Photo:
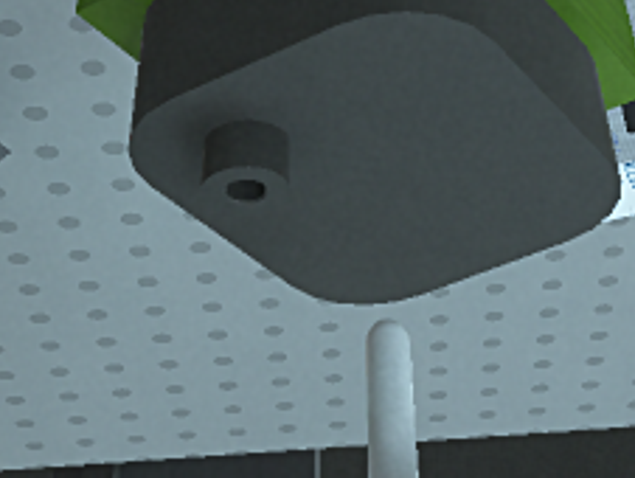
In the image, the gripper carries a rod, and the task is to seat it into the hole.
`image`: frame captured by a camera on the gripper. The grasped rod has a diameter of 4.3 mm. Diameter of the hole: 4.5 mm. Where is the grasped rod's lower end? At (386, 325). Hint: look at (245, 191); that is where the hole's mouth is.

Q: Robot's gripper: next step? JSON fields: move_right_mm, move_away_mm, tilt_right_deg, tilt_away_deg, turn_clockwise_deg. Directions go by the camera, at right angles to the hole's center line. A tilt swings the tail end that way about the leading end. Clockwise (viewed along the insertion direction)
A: {"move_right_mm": -14.6, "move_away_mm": 8.8, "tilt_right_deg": 1, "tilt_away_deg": 13, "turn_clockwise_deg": 0}
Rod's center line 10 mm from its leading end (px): (391, 425)

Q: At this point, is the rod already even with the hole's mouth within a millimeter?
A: No
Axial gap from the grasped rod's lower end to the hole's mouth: 19 mm
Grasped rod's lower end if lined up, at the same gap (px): (238, 374)
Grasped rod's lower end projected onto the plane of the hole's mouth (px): (376, 142)
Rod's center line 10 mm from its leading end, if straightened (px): (392, 439)
